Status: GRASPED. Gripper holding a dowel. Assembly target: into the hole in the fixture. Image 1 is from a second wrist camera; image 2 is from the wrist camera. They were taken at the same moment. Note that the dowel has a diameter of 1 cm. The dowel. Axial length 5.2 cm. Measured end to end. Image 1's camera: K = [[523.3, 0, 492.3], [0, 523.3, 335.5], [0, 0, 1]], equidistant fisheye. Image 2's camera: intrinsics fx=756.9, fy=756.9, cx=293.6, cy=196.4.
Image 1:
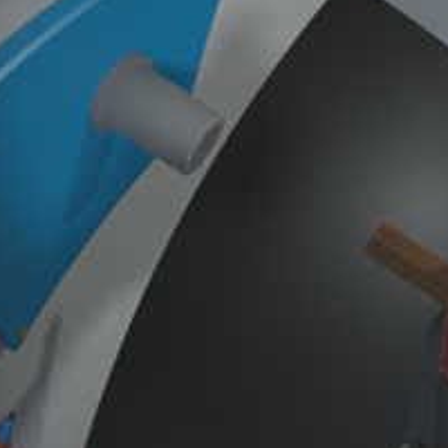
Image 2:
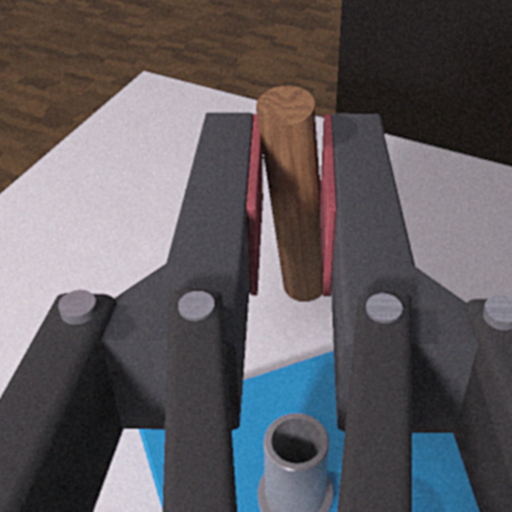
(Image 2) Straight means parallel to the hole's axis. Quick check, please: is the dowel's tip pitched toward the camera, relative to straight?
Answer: No
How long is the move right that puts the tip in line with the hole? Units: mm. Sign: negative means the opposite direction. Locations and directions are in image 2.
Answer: -1.0
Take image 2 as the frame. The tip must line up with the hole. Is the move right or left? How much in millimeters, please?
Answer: 1.0 mm left
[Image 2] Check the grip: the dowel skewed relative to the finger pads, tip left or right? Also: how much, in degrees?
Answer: 5° right
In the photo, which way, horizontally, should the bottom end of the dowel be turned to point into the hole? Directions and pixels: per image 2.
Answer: Left
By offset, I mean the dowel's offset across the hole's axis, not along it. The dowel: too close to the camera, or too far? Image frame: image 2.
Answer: Too far
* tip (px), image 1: (373, 236)
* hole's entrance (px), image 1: (205, 146)
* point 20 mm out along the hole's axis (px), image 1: (273, 190)
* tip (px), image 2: (305, 283)
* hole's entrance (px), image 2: (296, 440)
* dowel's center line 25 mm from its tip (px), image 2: (297, 209)
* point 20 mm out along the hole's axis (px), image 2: (297, 393)
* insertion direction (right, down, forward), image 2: [-0.01, 0.76, 0.65]
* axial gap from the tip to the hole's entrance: 47.2 mm
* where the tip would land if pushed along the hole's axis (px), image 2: (301, 407)
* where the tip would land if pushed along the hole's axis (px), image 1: (221, 136)
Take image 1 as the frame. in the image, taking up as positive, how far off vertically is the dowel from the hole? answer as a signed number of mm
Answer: +4.0 mm
